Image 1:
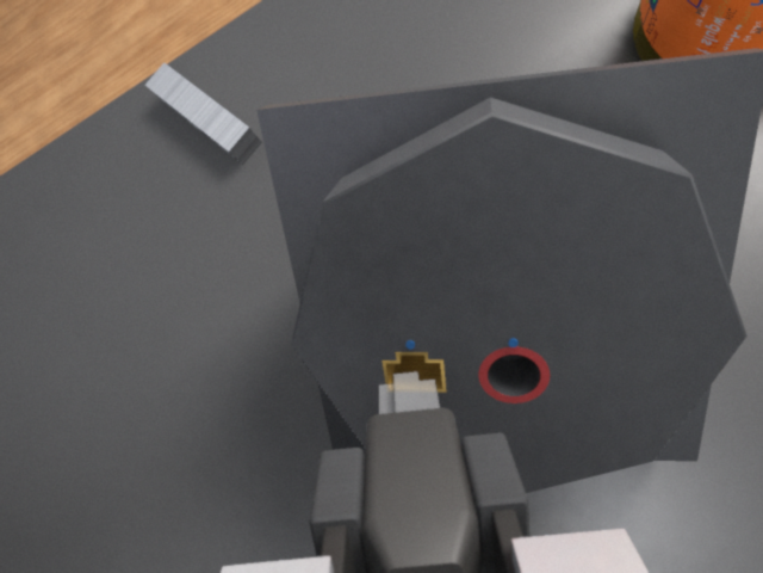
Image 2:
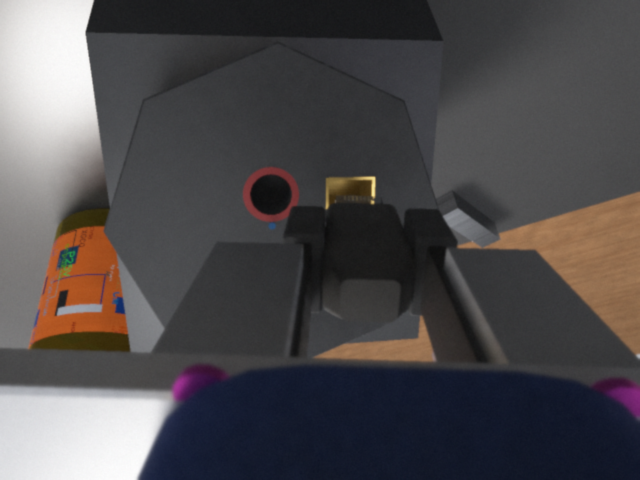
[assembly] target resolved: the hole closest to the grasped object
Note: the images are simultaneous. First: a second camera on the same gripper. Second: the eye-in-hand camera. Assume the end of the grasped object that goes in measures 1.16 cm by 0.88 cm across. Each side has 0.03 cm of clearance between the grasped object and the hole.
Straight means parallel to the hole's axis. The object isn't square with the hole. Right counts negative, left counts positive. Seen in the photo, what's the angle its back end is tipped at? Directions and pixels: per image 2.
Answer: 10°
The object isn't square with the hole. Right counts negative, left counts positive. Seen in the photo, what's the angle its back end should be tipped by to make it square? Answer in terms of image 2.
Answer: -10°
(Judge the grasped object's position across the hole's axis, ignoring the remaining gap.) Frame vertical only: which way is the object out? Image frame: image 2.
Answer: Toward the bottom
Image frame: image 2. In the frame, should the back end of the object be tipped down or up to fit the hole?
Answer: up
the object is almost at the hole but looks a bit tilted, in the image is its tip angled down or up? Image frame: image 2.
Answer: its tip is angled up.
